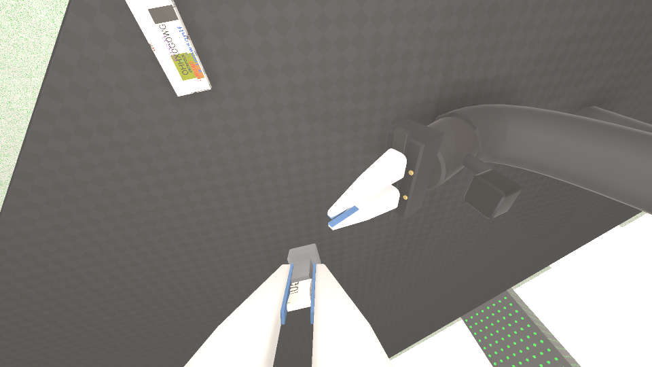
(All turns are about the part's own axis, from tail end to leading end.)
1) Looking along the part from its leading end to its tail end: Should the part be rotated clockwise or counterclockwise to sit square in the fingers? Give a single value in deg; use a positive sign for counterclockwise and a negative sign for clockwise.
13.9

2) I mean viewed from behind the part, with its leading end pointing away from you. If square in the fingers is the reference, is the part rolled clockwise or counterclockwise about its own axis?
counterclockwise
